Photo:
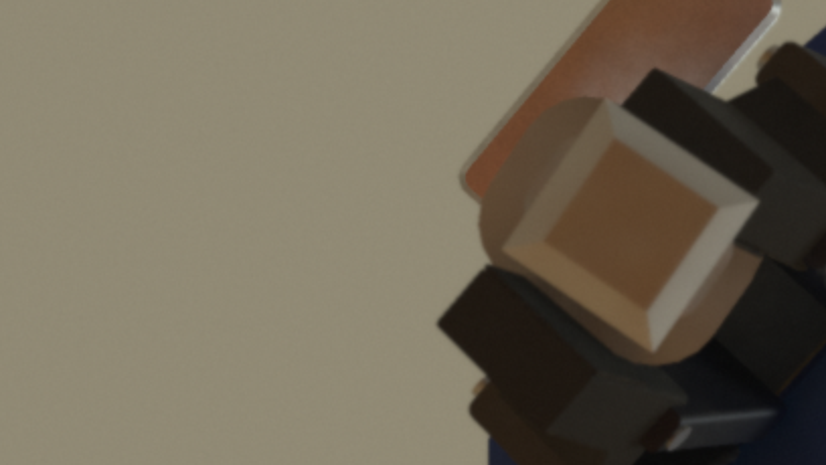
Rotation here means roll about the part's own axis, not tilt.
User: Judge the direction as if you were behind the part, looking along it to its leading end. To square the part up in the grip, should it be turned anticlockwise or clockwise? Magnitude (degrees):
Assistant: Anticlockwise, 6 degrees
